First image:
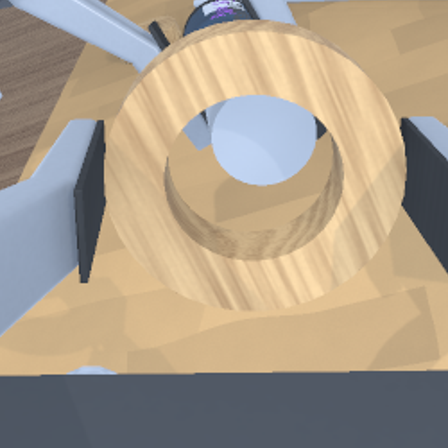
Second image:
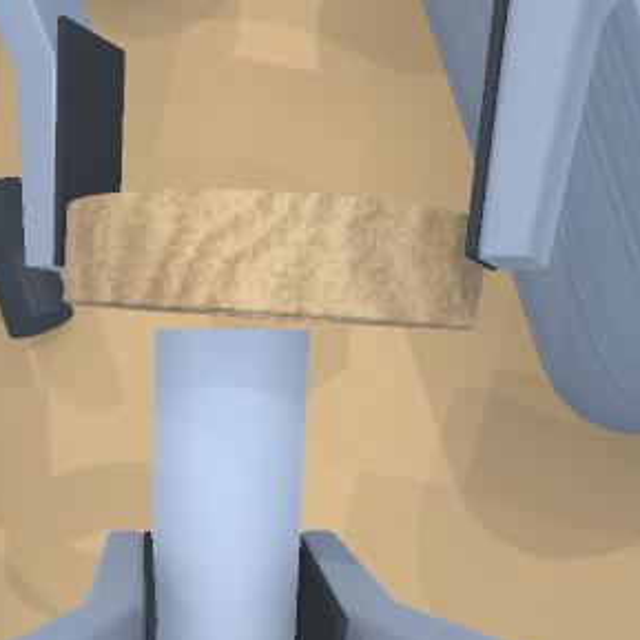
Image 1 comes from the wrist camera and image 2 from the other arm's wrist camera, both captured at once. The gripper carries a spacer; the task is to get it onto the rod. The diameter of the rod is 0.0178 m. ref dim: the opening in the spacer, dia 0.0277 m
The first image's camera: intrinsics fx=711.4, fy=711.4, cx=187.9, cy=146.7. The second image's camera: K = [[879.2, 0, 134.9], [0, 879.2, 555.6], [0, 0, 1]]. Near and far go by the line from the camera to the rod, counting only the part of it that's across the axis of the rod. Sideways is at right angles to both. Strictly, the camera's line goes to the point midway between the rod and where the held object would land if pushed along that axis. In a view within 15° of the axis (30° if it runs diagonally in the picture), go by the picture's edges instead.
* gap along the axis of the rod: 1.6 mm
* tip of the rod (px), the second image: (232, 330)
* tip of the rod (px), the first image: (264, 136)
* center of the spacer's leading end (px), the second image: (263, 316)
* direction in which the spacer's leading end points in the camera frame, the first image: [0.03, -0.34, 0.94]
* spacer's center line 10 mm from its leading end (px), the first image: (253, 180)
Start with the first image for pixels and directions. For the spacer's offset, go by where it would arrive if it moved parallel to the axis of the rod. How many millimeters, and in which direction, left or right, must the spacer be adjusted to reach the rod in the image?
3.4 mm, right
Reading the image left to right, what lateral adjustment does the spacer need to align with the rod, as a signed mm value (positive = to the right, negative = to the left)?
+3.4 mm
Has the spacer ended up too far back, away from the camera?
Yes
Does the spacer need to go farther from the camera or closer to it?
Closer to the camera, by 2.1 mm.
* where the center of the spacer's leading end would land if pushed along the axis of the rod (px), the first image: (249, 154)
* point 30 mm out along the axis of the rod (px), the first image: (295, 210)
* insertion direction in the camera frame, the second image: [-0.01, 0.97, 0.23]
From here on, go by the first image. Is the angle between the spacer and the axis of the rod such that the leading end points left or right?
right
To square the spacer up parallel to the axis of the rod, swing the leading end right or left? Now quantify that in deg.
left, 3°
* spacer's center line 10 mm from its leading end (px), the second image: (272, 225)
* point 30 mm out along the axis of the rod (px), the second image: (241, 42)
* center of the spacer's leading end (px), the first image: (250, 157)
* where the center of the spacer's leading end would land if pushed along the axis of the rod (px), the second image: (263, 330)
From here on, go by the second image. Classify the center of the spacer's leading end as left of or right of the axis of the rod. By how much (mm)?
right, 3.6 mm
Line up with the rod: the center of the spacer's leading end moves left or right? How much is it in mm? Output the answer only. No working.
left, 3.6 mm
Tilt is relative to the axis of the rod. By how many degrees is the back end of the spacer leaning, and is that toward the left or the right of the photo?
3°, toward the right.
